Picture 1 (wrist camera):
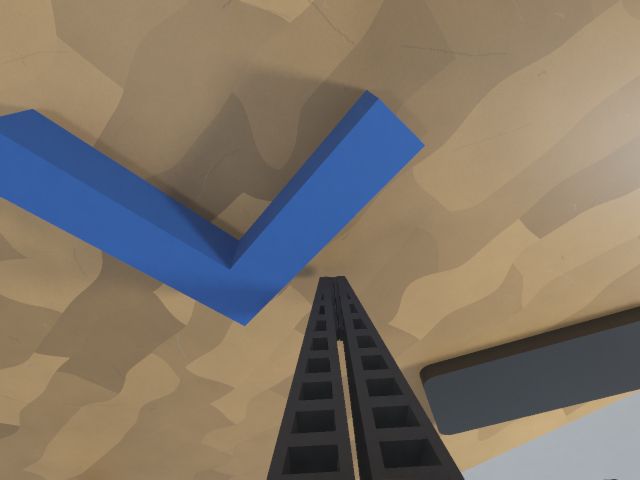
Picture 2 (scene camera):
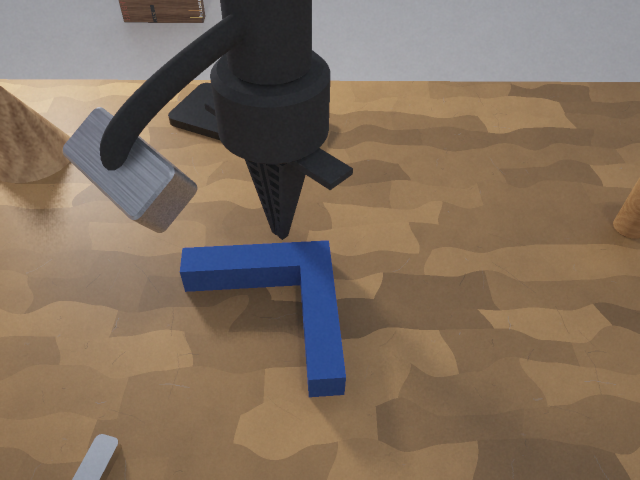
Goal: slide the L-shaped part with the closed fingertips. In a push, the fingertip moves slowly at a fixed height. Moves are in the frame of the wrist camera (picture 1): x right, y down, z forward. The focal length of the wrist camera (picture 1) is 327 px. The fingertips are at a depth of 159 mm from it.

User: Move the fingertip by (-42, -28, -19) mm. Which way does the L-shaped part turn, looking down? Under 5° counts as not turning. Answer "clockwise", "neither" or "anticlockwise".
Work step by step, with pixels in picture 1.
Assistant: The push goes from (332, 281) to (235, 220).
In picture 1, it goes mostly left.
The center of mass is at (221, 217). Projected to the push's height, it's at (223, 212).
The push's line passes through the center of mass.
Pushing left, through the center of mass, slides it with almost no turn.
Answer: neither
